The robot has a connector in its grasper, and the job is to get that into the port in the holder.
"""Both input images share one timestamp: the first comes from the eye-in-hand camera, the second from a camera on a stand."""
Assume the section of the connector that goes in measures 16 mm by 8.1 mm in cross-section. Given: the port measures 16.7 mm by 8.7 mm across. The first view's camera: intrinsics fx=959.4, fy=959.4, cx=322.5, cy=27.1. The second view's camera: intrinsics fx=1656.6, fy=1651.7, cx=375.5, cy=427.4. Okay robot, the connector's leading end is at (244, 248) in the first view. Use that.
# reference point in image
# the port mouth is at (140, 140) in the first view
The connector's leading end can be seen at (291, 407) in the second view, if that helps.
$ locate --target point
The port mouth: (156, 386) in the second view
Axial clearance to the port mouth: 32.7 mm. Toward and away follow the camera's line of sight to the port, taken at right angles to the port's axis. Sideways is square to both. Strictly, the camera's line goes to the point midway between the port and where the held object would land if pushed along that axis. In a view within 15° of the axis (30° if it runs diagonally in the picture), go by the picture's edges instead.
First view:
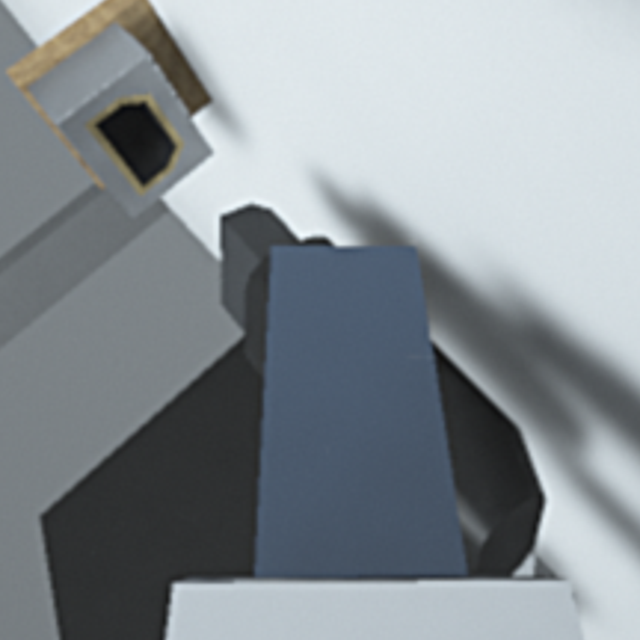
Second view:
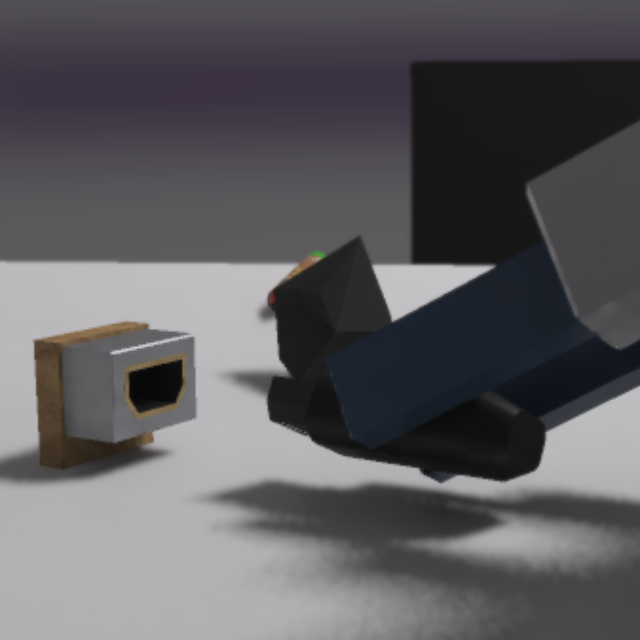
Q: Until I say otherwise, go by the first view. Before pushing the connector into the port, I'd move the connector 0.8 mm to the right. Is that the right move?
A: No. That move goes the wrong way. Swing the connector's back end 3° toward the viewer, pivoting on its tip. Roll it 26° anticlockwise, as seen from its back end. Shift the connector 0.8 mm to the left. Then guide it straight in.
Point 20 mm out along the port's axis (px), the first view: (197, 204)
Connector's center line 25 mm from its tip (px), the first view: (352, 370)
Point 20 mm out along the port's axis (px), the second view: (236, 396)
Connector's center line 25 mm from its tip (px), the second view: (400, 423)
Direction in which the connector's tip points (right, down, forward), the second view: [-0.82, -0.12, 0.56]
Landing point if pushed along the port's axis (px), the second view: (156, 390)
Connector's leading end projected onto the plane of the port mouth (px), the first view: (144, 137)

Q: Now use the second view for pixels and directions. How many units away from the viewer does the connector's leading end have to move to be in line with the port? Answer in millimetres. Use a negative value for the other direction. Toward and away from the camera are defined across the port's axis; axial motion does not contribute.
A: -0.2
